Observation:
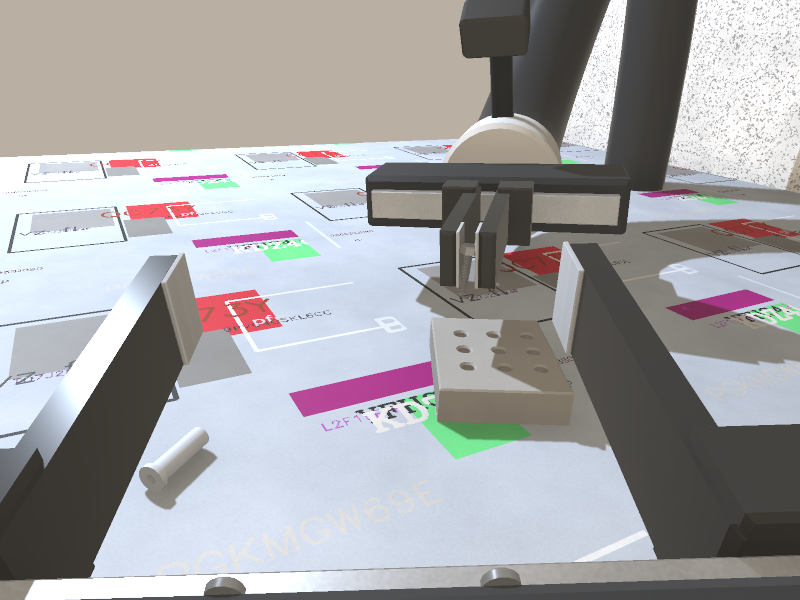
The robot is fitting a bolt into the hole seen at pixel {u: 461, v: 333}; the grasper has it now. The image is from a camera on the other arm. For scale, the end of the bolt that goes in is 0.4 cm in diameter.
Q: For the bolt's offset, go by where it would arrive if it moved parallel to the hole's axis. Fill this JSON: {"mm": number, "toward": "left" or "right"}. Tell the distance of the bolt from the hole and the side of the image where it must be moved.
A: {"mm": 1.3, "toward": "right"}
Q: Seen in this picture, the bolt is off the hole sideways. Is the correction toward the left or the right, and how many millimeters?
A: Toward the right, 1.3 mm
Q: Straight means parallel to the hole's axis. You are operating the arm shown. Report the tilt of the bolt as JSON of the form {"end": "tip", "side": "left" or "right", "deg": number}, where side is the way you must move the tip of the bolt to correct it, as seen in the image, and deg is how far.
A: {"end": "tip", "side": "right", "deg": 4.9}
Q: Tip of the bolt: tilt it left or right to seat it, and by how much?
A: Right by 4.9°
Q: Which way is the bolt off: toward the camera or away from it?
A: Toward the camera, 10.6 mm.
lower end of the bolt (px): (461, 293)
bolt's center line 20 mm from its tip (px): (469, 247)
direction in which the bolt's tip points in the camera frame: [-0.12, 0.91, 0.39]
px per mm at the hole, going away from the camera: 1.0
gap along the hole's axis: 24.0 mm
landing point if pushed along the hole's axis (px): (457, 344)
